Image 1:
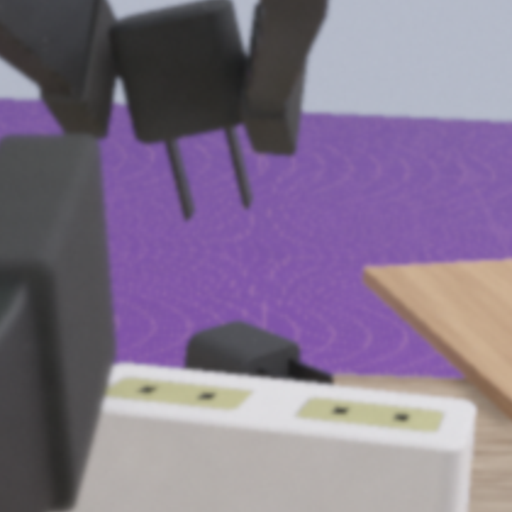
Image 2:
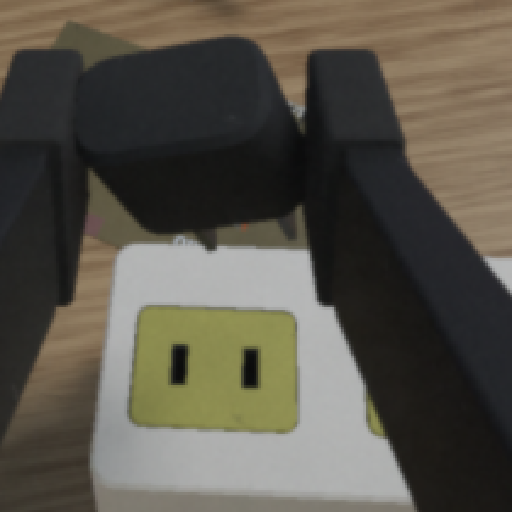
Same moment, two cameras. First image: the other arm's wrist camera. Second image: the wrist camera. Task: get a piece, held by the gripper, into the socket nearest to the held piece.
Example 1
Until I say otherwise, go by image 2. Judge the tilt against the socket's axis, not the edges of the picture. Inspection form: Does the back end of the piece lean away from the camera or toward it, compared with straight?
The back end leans 13° toward the camera.
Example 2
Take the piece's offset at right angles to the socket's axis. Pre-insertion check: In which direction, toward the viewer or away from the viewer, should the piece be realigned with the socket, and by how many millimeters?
Toward the viewer, 3.0 mm
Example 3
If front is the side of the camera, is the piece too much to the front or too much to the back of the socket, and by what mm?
Too much to the back, 3.0 mm.
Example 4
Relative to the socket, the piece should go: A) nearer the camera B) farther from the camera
A
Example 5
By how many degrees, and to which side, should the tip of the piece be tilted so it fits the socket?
16° to the left
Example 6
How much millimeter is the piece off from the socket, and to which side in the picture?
5.1 mm to the right
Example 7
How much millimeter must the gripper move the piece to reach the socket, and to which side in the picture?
5.1 mm to the left
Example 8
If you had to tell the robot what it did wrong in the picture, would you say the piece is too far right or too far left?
I'd say it's too far right.
